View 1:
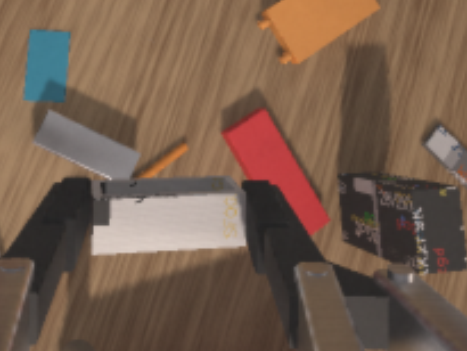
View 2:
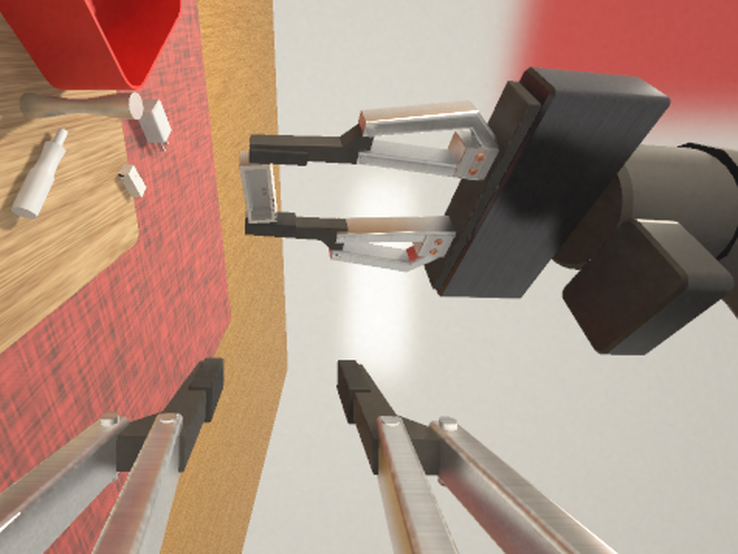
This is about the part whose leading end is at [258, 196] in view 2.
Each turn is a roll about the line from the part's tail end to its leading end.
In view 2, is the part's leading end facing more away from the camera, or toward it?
toward

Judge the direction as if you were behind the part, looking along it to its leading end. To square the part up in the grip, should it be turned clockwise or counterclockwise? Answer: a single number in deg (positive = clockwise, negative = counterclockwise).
-10
